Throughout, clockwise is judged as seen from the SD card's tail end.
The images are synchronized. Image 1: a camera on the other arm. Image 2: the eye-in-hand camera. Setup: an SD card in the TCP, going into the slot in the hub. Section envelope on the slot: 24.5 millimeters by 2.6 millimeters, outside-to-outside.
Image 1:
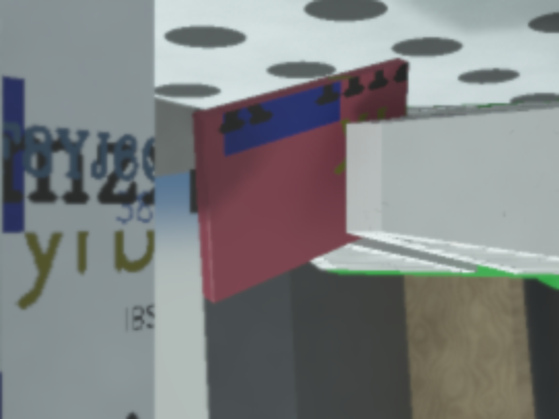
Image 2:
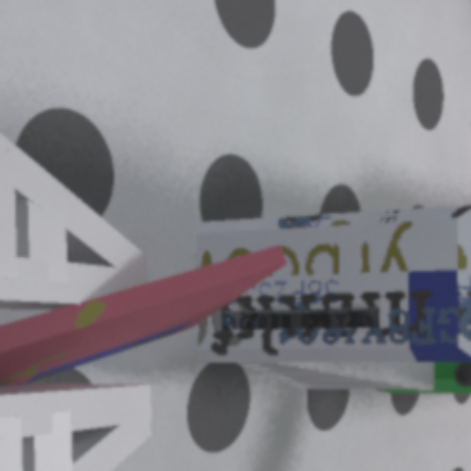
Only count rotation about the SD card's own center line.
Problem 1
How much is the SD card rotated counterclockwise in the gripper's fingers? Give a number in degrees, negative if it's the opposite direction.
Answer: 16
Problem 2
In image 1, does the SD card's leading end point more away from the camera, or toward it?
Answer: toward
